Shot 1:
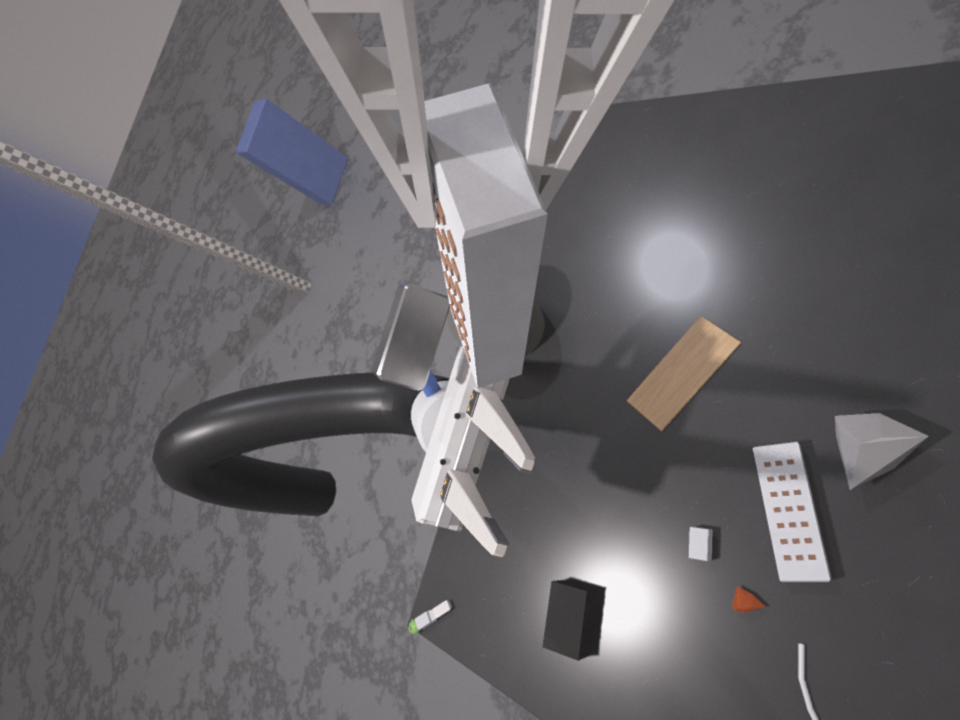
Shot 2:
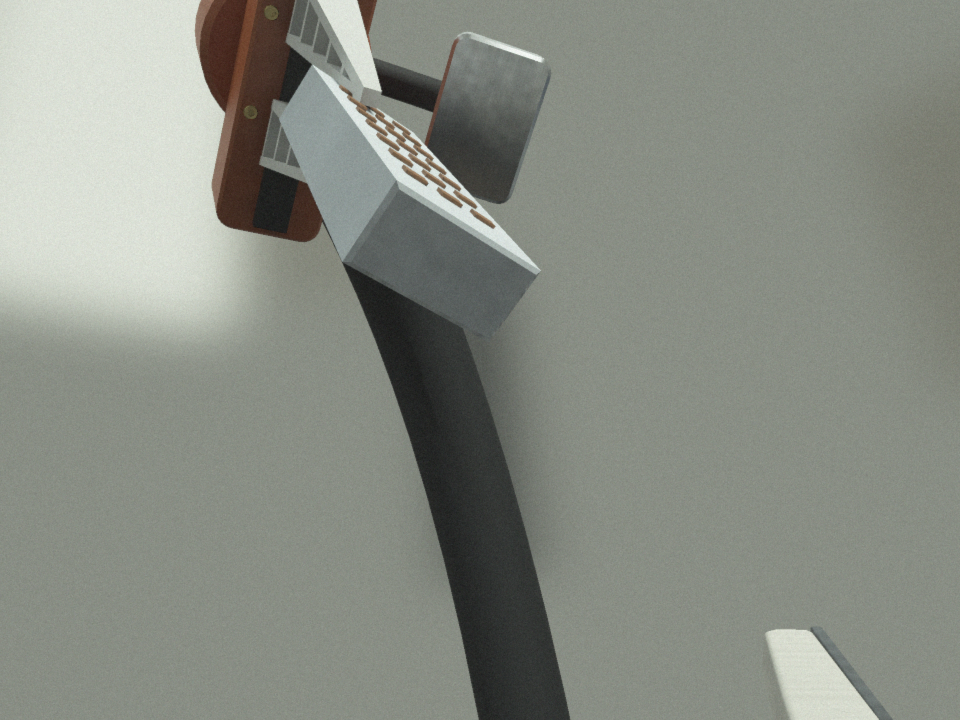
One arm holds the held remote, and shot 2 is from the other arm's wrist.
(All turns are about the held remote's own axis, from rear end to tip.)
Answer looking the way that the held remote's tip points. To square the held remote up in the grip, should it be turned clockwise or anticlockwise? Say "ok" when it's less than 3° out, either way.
Clockwise

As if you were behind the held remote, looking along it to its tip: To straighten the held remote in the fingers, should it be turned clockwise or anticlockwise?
Clockwise

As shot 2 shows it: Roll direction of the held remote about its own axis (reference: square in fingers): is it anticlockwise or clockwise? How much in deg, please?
Clockwise, 18°

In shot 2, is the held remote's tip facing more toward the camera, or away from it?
Toward

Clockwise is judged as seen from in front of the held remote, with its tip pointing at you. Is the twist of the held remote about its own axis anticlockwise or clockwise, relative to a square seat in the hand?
Clockwise
